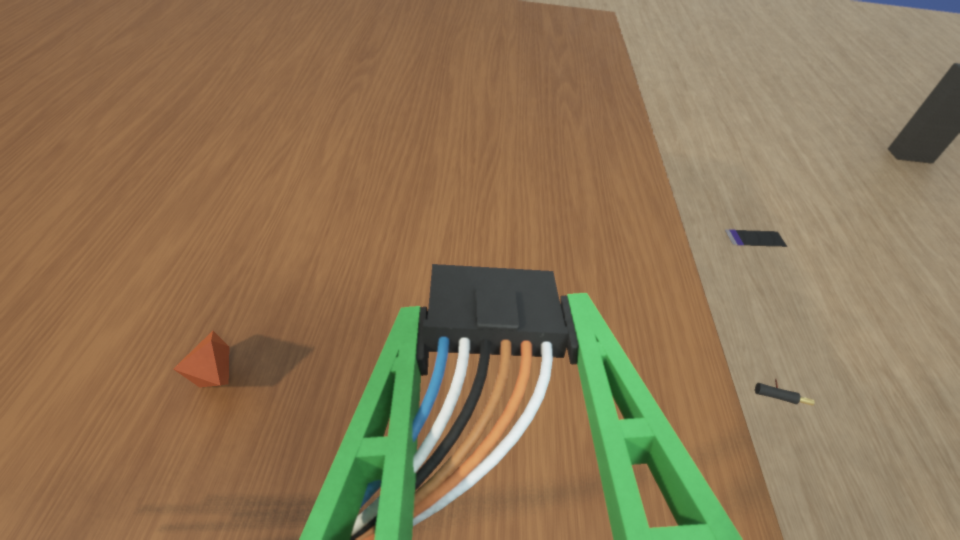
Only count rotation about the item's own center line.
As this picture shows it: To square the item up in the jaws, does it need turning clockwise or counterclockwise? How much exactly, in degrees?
10 degrees counterclockwise

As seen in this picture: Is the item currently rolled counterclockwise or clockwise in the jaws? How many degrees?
10 degrees clockwise
